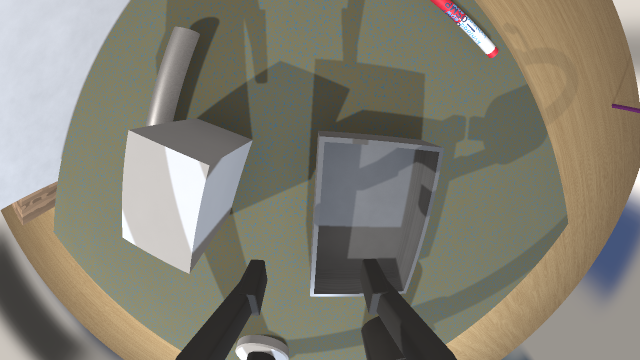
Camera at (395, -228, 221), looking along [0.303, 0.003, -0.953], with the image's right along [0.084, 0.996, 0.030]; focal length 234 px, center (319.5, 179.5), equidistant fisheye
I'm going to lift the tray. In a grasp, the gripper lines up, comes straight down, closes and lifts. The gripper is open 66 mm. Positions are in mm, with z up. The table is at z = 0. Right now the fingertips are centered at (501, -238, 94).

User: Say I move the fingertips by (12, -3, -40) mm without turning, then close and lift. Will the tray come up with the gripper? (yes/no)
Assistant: no

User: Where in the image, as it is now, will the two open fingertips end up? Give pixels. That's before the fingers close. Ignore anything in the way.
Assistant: (272, 252) and (348, 251)

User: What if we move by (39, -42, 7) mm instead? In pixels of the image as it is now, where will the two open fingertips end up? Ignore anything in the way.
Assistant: (225, 312) and (307, 317)

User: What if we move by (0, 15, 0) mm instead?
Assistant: (286, 270) and (381, 267)

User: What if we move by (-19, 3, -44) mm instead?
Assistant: (273, 218) and (354, 218)

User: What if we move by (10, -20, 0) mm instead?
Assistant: (242, 280) and (332, 283)

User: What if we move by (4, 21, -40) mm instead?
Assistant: (298, 243) and (375, 241)

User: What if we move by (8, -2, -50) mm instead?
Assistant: (274, 242) and (348, 242)

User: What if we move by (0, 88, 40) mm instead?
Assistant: (411, 299) and (495, 280)

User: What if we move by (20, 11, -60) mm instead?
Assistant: (292, 246) and (361, 245)
